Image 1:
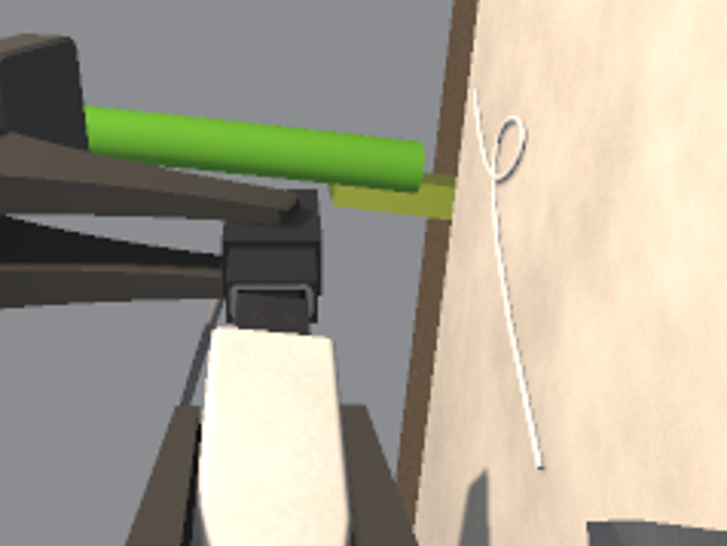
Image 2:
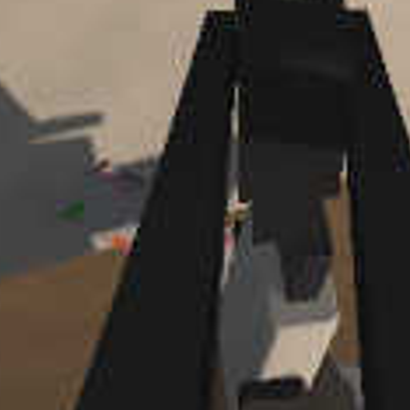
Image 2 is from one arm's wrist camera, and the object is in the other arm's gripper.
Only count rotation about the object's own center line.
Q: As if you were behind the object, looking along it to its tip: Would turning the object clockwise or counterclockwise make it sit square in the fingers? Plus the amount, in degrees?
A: 7 degrees counterclockwise

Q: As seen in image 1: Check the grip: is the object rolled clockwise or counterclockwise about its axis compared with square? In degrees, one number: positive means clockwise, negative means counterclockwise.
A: 7

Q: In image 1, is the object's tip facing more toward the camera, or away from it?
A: Away

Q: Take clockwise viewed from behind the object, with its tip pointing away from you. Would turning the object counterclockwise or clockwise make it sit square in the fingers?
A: Counterclockwise
